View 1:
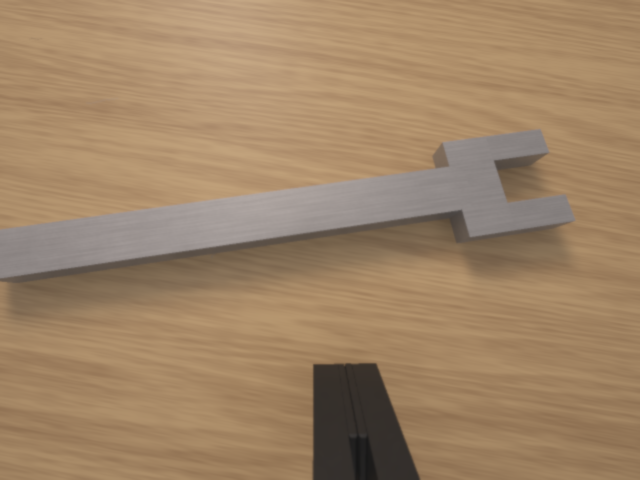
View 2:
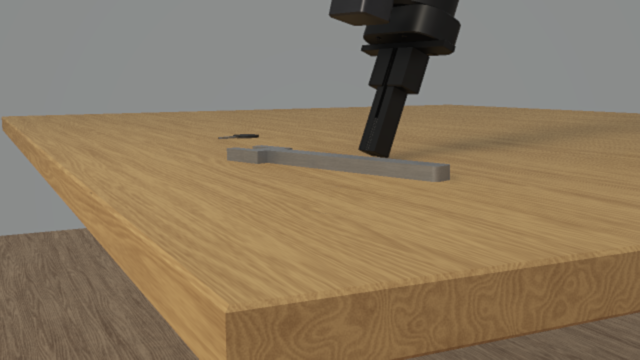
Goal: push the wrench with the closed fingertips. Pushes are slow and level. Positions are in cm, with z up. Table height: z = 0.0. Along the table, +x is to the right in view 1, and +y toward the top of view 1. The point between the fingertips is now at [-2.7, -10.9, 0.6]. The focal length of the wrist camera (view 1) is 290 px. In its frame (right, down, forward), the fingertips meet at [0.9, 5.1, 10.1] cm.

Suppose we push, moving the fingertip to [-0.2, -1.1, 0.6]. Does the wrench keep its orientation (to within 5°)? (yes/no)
no

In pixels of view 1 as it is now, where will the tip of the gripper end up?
[398, 137]
